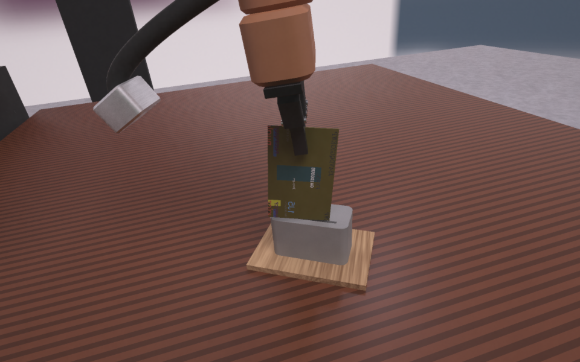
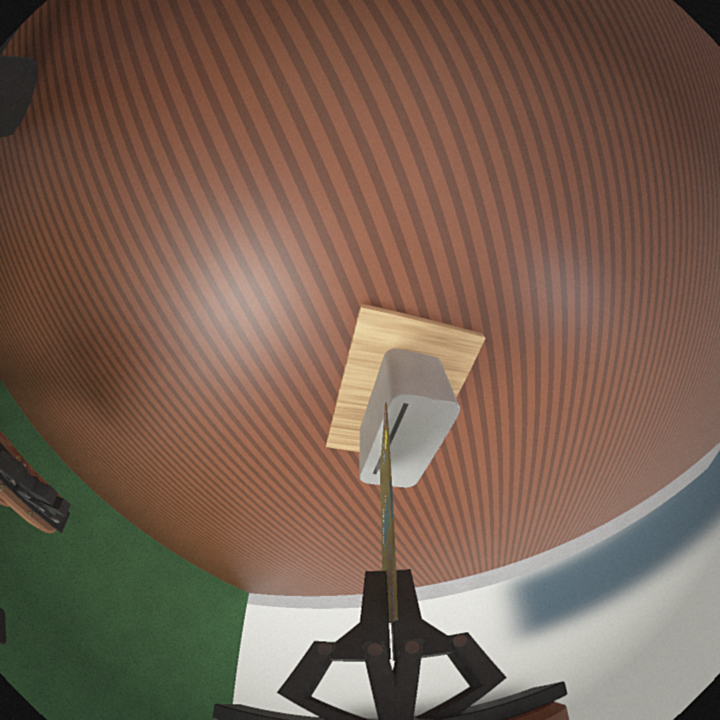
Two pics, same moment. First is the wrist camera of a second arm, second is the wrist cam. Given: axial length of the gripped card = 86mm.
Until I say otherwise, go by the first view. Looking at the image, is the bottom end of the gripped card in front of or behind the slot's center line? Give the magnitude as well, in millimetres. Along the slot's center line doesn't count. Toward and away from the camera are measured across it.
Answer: in front, 2.9 mm
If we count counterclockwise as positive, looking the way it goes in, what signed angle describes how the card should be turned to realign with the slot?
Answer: -14°
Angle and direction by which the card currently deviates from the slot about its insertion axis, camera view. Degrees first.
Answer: 14° counterclockwise
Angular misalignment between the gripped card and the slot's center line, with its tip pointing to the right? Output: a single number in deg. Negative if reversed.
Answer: -6
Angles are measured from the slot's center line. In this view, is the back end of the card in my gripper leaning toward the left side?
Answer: No
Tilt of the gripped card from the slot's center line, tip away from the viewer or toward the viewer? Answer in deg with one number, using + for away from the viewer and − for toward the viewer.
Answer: 1
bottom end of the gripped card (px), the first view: (298, 218)
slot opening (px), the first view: (305, 218)
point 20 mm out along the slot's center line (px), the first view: (304, 200)
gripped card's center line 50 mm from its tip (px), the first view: (301, 168)
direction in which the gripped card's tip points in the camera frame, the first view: [-0.03, 0.86, 0.51]
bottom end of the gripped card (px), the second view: (382, 439)
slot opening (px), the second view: (388, 443)
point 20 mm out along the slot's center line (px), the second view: (391, 474)
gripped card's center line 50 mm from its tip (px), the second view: (386, 536)
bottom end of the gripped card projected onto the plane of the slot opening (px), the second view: (382, 435)
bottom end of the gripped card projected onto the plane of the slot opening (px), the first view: (298, 221)
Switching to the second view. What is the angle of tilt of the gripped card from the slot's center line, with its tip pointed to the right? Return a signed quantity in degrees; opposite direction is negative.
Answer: 2
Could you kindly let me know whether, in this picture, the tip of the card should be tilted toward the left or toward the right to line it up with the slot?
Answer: The tip should be tilted toward the left.
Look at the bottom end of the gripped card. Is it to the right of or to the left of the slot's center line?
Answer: left
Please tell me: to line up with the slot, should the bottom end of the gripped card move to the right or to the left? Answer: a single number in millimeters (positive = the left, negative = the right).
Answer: -2.7
